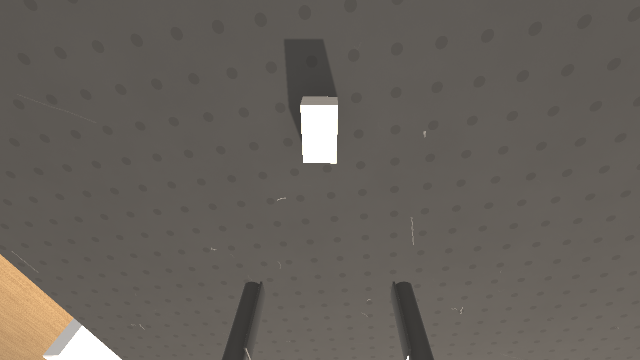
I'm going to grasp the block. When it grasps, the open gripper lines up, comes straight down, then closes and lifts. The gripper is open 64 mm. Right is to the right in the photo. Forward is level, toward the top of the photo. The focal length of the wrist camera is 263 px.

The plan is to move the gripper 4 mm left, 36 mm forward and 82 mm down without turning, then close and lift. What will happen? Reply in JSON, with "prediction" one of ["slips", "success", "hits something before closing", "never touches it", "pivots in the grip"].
{"prediction": "success"}

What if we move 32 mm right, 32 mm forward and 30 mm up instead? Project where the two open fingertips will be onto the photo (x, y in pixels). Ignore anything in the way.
(328, 310) and (520, 311)

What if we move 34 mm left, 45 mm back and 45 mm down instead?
(238, 270) and (323, 270)

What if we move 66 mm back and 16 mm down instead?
(279, 326) and (372, 327)

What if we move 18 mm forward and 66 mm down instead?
(281, 186) and (375, 184)
